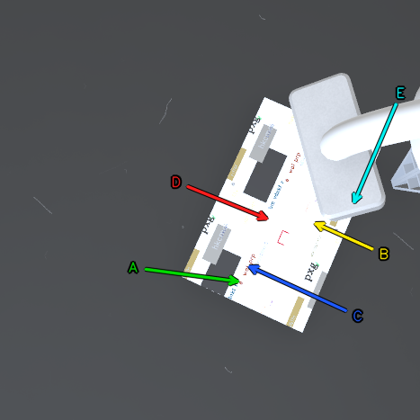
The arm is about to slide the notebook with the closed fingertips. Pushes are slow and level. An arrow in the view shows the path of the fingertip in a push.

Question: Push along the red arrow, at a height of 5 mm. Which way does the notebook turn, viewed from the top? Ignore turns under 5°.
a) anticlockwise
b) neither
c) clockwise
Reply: a
